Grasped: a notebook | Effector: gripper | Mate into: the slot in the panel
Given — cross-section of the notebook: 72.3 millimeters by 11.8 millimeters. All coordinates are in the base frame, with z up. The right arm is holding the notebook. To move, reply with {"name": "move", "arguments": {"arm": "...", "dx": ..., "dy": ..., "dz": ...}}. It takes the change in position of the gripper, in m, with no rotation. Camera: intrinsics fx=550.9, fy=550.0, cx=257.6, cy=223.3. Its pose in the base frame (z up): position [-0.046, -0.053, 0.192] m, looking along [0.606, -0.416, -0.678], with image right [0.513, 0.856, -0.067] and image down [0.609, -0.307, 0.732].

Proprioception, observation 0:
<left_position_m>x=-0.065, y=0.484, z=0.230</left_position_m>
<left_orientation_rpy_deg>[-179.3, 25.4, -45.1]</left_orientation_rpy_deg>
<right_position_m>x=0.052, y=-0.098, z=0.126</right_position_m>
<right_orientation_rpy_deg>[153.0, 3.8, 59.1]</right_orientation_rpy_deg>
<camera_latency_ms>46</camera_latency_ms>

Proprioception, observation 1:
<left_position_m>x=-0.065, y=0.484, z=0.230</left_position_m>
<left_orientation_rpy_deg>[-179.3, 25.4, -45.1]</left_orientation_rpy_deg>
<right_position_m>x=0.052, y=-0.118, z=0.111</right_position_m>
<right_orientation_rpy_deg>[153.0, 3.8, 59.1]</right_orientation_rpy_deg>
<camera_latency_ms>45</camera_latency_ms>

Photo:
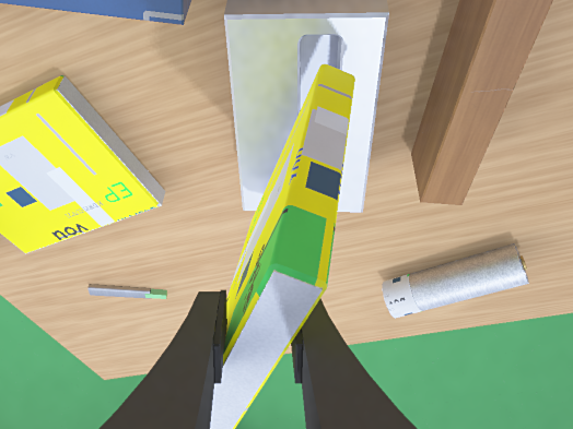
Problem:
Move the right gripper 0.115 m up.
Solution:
{"name": "move", "arguments": {"arm": "right", "dx": 0.000, "dy": 0.000, "dz": 0.115}}
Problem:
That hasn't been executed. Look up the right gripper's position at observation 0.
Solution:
x=0.052, y=-0.098, z=0.126
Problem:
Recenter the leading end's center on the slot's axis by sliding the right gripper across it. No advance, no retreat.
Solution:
{"name": "move", "arguments": {"arm": "right", "dx": 0.002, "dy": 0.007, "dz": 0.000}}
